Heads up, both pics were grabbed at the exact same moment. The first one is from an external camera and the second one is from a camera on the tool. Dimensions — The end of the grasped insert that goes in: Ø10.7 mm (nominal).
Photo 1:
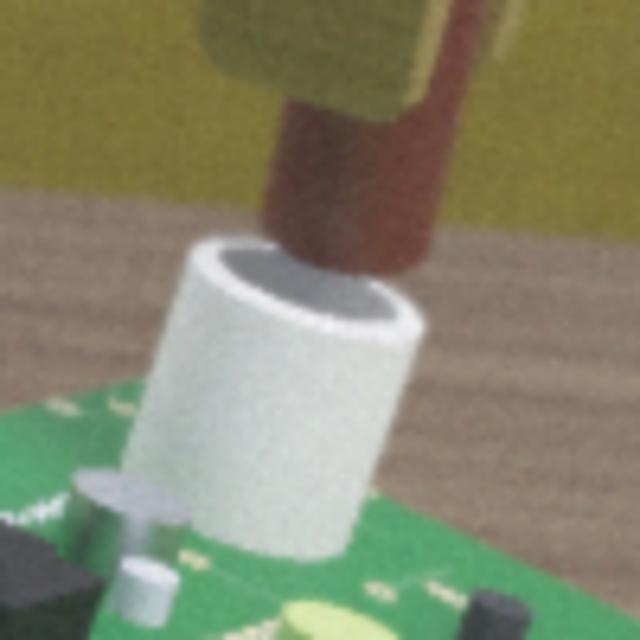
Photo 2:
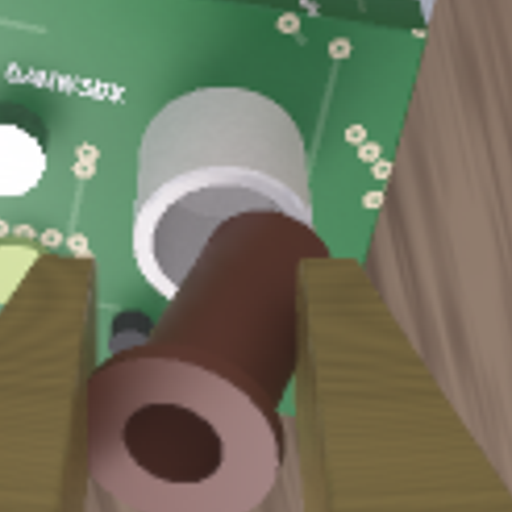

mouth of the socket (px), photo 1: [308, 284]
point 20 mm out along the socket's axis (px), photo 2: [226, 387]
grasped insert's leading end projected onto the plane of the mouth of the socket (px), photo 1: [329, 276]
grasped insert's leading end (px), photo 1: [345, 230]
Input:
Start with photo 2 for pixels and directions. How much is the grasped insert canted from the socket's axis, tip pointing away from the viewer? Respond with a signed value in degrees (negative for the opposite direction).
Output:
+3
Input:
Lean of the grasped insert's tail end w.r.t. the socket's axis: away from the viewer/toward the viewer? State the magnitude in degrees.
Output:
toward, 3 degrees
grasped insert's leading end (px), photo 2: [269, 266]
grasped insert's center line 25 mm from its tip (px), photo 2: [175, 439]
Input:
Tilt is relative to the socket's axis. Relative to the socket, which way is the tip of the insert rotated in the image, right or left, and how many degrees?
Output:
Right, 16 degrees
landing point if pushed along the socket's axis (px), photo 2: [267, 247]
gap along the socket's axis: 0.0031 m
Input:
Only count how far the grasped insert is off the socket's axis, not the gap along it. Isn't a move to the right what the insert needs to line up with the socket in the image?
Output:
No
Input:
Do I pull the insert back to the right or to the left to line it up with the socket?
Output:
left
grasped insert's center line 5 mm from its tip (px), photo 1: [360, 159]
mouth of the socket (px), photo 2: [223, 244]
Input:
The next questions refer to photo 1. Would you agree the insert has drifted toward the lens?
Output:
No
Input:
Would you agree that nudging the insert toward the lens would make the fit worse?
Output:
No
